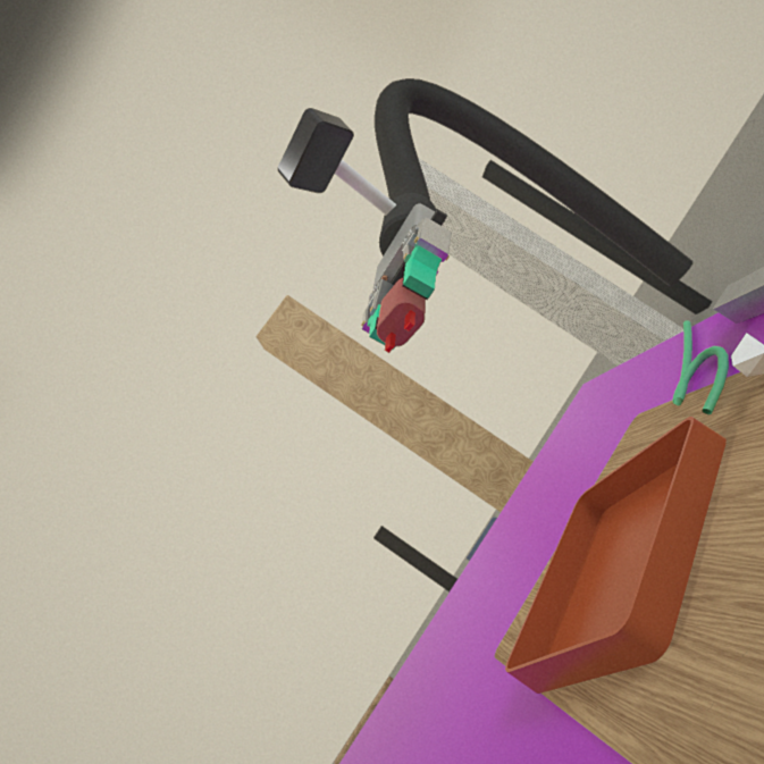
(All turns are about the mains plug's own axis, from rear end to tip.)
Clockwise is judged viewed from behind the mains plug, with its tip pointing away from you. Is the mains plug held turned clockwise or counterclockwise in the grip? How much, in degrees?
Counterclockwise, 7 deg
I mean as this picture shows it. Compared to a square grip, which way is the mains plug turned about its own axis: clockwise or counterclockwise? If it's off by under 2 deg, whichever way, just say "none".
Clockwise
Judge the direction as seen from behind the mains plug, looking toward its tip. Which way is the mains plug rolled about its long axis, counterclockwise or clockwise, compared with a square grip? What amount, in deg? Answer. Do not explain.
Counterclockwise, 7 deg
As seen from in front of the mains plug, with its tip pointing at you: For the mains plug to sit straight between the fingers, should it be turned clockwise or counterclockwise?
Counterclockwise
